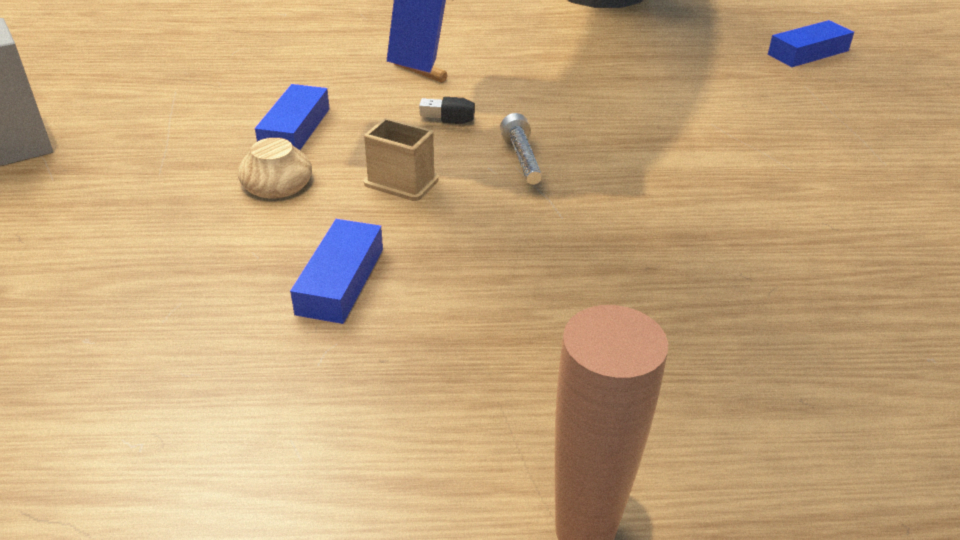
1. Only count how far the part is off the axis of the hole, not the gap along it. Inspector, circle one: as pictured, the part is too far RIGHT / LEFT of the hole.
Right
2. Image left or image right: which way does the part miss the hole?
Image right
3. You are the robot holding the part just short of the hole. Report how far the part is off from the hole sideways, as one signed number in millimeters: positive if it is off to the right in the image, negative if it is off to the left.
+7 mm
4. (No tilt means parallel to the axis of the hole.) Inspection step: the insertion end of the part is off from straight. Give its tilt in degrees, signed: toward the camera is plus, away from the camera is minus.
-7°
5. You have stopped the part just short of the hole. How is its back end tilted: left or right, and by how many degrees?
Right, 9°
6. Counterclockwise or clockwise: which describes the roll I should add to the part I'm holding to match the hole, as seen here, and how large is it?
Clockwise, 17°.
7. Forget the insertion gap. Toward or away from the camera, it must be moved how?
Toward the camera
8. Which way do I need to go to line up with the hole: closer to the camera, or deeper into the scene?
Closer to the camera.
